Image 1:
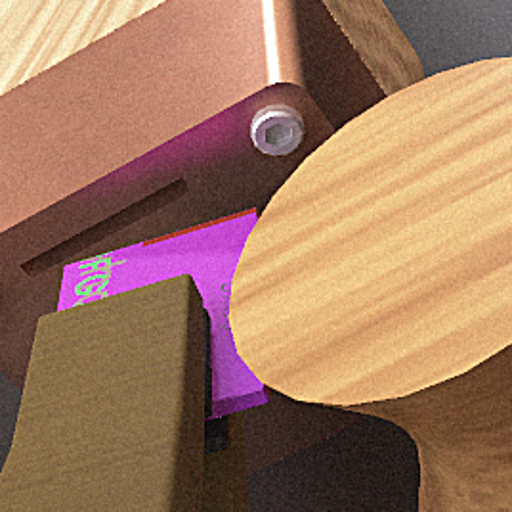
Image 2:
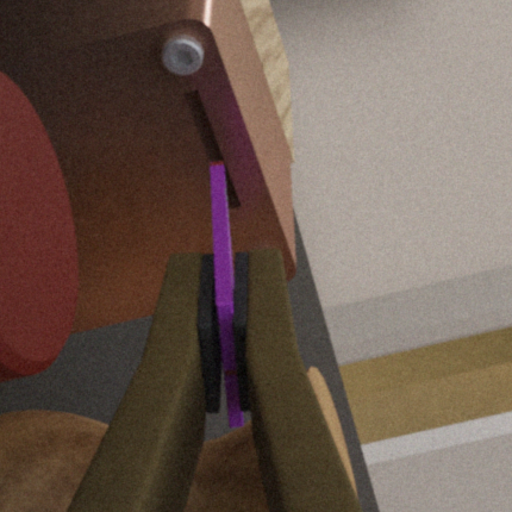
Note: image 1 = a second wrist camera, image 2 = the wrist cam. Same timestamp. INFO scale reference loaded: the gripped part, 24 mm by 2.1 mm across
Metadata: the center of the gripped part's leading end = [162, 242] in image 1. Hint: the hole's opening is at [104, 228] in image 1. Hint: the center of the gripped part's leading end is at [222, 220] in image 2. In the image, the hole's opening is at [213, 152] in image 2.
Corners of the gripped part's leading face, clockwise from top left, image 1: [64, 264], [256, 206], [261, 220], [71, 278]
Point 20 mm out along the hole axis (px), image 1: [95, 338]
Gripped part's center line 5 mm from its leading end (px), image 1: [161, 267]
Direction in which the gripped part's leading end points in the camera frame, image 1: [-0.05, -0.46, 0.89]
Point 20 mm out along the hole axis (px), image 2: [209, 229]
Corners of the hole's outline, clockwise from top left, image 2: [182, 93], [197, 89], [241, 206], [227, 209]
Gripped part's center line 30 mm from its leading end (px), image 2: [230, 358]
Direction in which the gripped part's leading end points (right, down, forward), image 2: [-0.13, -0.53, 0.84]
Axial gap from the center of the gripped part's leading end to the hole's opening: 0.8 cm
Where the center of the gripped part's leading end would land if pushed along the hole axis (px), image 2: [223, 191]
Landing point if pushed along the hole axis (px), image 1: [164, 203]
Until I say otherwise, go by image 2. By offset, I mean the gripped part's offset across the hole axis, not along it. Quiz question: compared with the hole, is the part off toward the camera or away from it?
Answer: Away from it
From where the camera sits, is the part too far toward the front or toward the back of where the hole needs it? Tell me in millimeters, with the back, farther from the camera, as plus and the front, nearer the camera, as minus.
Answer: +8 mm
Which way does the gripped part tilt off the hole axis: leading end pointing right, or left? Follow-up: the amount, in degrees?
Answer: Left, 3°
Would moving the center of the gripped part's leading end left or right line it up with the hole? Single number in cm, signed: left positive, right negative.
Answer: 0.2
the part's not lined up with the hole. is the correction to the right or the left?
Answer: to the left
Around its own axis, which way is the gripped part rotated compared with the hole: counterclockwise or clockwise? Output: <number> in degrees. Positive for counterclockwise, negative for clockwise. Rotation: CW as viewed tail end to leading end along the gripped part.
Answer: -13
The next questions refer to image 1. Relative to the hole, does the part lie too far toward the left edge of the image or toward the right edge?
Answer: It lies too far toward the right edge.
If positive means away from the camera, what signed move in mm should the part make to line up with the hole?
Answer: +4 mm
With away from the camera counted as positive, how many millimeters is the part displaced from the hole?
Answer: -4 mm
